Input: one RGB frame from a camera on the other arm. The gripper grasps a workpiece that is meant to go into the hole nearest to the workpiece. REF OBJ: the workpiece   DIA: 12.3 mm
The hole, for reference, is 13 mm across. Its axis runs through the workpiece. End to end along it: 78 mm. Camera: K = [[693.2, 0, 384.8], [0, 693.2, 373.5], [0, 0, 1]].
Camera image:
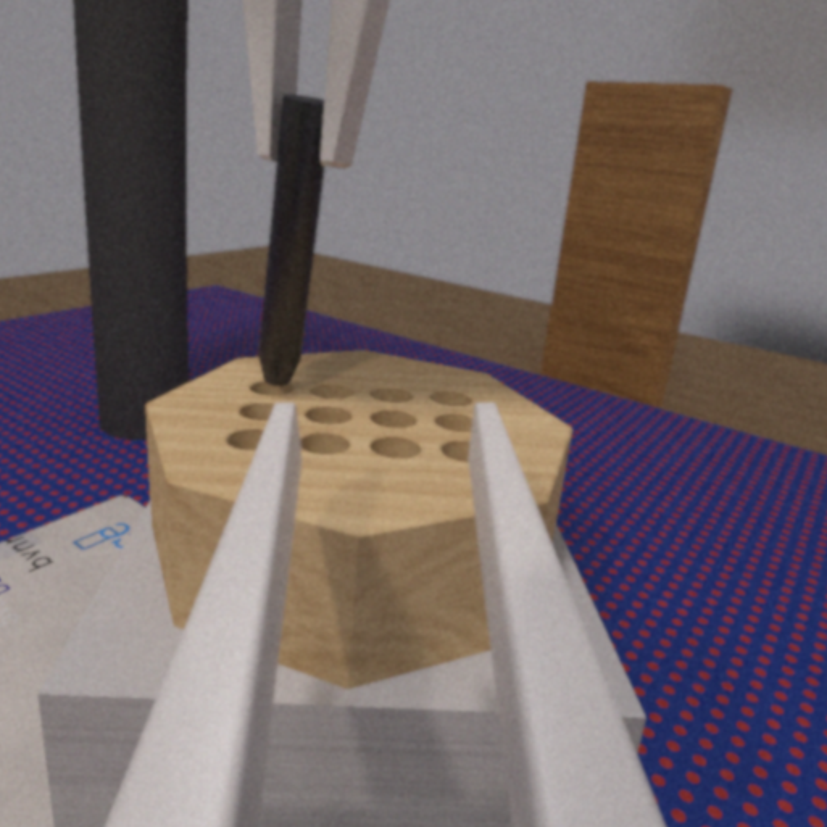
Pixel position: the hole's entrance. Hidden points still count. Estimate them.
[272, 387]

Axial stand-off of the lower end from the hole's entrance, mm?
3.5 mm

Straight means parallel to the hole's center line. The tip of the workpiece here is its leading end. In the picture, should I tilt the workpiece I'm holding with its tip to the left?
No

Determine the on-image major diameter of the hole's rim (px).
44

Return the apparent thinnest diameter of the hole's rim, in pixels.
16

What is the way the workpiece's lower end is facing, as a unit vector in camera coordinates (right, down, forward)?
[-0.17, 0.88, 0.45]

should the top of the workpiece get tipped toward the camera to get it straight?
no

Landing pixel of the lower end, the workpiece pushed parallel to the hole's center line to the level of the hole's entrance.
[276, 390]

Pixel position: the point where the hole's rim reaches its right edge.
[294, 387]

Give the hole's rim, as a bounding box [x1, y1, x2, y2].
[249, 379, 294, 395]

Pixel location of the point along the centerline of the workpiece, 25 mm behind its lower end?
[285, 300]

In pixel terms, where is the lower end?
[277, 379]
